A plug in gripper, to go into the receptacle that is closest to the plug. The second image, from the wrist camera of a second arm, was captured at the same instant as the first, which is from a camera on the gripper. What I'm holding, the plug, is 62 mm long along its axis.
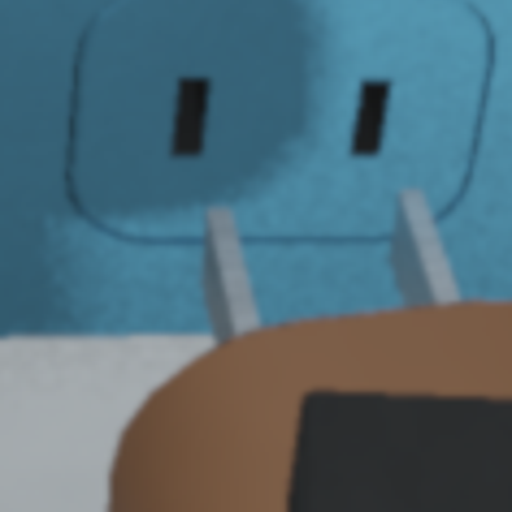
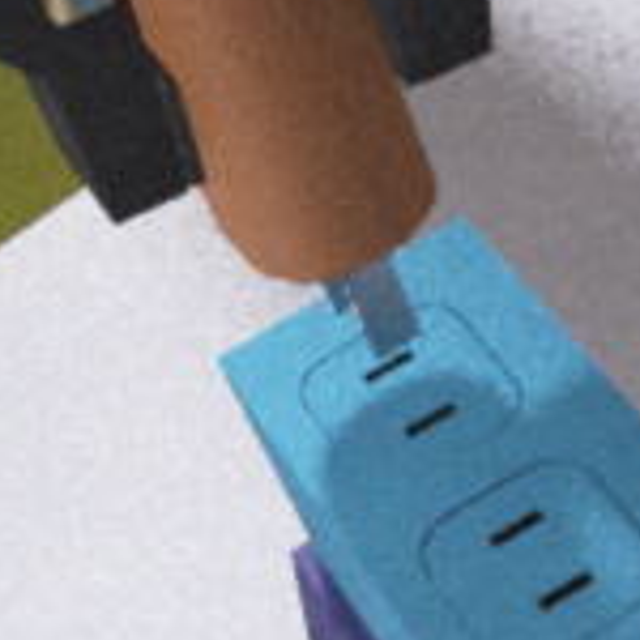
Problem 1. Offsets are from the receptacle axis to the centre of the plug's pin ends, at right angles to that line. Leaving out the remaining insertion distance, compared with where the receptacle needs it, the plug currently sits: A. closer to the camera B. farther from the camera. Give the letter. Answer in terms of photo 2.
B
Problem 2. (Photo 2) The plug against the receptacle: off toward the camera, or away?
away
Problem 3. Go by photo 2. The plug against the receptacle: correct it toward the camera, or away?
toward the camera
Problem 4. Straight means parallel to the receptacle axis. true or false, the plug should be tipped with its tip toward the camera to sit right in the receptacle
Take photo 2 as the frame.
false
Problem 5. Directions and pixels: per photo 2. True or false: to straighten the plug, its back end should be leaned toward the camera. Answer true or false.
true
